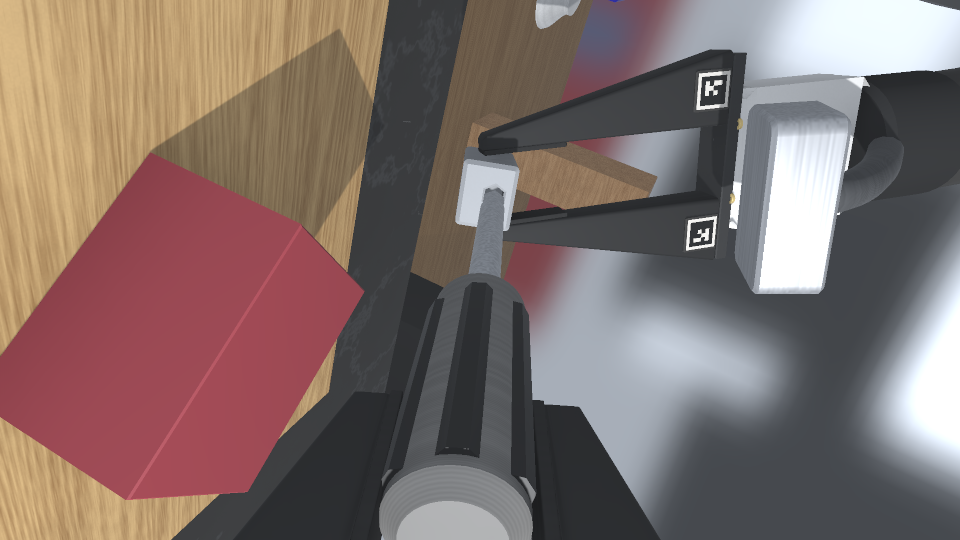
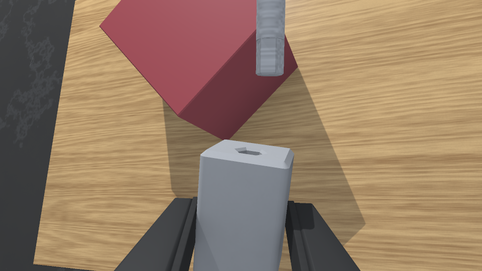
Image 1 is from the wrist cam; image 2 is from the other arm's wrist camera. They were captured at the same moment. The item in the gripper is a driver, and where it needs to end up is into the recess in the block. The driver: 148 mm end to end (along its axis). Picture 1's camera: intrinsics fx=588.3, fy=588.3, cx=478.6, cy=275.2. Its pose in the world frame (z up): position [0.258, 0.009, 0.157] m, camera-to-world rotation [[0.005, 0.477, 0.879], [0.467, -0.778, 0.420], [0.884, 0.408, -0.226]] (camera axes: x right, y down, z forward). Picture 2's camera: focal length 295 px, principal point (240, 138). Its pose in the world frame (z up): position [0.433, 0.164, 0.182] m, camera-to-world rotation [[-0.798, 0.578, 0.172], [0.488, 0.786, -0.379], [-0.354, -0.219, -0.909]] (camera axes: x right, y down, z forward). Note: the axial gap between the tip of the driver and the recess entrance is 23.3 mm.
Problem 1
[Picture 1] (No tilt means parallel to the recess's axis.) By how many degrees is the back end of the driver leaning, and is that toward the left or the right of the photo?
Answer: 3.6°, toward the left.
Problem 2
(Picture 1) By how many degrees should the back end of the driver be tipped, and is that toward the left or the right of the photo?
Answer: 3.6°, toward the right.
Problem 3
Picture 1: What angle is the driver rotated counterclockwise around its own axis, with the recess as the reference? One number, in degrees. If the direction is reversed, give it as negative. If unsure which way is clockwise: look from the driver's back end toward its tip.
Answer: 0.1
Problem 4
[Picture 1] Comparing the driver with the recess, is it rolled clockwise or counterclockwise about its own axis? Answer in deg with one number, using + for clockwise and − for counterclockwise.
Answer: -0.1
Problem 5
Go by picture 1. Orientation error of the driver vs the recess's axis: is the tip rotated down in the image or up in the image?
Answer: up
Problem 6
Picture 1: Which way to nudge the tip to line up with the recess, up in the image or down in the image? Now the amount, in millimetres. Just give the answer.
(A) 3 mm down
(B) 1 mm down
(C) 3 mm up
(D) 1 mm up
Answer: A
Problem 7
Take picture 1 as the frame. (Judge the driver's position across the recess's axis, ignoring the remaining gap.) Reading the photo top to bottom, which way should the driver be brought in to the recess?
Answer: Toward the bottom
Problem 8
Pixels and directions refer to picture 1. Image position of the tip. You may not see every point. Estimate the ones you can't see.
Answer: (493, 200)
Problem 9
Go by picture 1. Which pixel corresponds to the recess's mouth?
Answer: (493, 196)
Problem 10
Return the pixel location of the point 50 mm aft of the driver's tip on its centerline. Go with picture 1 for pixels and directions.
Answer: (487, 254)
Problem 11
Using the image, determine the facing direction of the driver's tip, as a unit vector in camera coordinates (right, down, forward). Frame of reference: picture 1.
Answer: [0.06, -0.41, 0.91]
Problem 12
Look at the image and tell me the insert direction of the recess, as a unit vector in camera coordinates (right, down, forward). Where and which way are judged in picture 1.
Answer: [0.00, -0.34, 0.94]
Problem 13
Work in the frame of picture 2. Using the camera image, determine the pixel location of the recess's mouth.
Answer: (250, 151)
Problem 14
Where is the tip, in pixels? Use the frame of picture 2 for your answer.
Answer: (269, 75)
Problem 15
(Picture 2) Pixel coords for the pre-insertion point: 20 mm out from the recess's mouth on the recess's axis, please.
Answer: (257, 85)
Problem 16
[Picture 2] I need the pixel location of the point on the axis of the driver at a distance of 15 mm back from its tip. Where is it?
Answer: (270, 22)
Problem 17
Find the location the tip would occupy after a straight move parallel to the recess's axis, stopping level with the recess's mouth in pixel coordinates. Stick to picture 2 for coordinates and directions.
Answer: (261, 151)
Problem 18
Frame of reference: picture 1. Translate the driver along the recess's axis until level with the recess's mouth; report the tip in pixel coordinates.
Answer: (491, 188)
